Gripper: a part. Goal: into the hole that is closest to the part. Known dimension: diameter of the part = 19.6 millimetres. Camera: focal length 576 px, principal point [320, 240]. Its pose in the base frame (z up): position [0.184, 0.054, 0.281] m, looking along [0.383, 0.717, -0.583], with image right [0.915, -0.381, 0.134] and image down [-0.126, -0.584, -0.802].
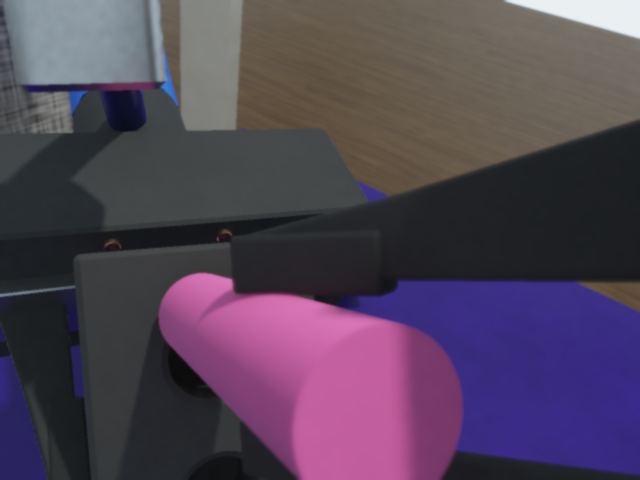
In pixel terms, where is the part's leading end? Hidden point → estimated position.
[201, 315]
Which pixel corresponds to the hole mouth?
[211, 357]
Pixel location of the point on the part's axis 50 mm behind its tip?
[271, 355]
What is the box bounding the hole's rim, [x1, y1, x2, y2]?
[169, 316, 251, 399]
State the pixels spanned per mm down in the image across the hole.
4.2
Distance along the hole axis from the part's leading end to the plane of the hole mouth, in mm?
Can't tell exactly when looking along the axis: roughly 0 to 15 mm. A side view would help.
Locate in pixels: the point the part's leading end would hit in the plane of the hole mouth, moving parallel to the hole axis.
[198, 313]
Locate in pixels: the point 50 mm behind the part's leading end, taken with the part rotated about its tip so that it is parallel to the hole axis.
[263, 337]
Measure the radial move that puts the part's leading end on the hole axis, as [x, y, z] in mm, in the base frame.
[1.7, -7.0, -8.6]
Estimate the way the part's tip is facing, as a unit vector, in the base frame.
[-0.02, 0.81, -0.58]
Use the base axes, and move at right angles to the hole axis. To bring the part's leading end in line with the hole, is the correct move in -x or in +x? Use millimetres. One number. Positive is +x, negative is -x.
2
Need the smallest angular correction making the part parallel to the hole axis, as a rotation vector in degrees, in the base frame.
[-4, -1, -1]
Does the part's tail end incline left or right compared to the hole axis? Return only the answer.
right
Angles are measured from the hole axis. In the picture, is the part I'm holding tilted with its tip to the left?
Yes
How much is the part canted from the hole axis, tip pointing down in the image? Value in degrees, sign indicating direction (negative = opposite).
-3
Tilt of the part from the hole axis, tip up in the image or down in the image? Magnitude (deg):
up, 3°
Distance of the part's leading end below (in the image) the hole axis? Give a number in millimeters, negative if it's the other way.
-11
